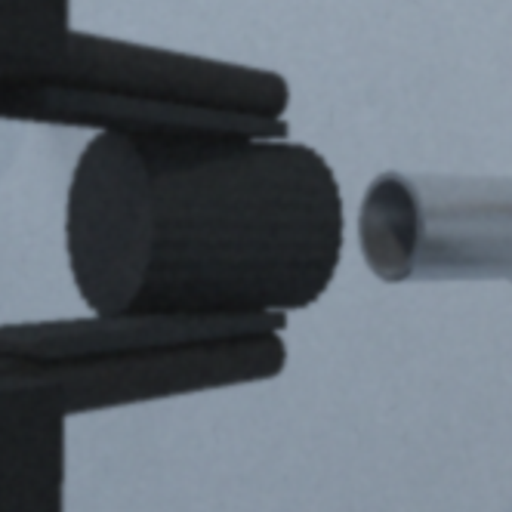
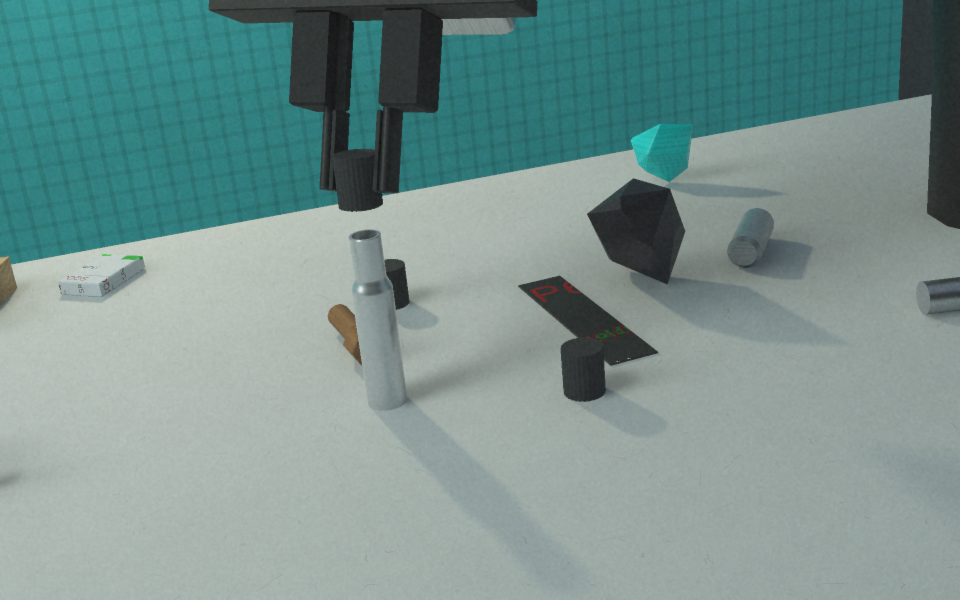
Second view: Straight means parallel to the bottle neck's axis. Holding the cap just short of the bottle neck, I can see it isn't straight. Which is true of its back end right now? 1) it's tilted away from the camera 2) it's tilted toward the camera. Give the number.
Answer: 1
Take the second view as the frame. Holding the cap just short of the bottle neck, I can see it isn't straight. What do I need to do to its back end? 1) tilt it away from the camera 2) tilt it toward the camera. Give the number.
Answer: 2
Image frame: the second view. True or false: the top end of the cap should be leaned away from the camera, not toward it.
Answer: False
